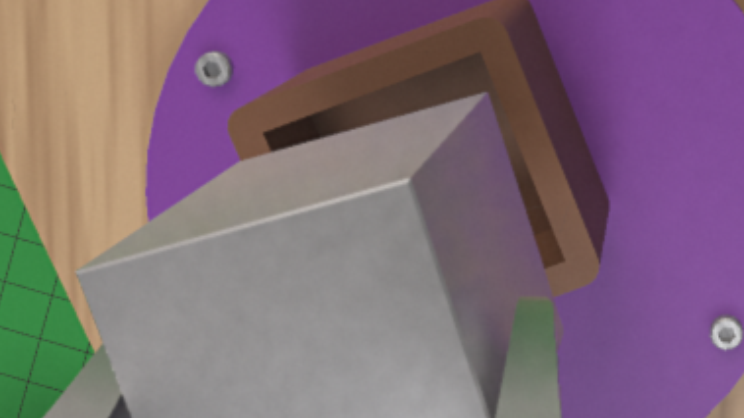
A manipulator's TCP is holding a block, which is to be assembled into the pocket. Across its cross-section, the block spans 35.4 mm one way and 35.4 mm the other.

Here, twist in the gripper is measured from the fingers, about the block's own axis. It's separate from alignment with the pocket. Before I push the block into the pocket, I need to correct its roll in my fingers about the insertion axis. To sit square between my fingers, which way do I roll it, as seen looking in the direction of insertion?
Clockwise
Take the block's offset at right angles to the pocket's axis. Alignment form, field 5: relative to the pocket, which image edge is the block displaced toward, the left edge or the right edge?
Right edge
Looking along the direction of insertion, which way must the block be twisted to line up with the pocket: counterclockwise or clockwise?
counterclockwise
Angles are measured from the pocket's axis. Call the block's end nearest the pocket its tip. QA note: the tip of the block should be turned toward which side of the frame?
Left
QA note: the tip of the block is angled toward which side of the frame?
Right
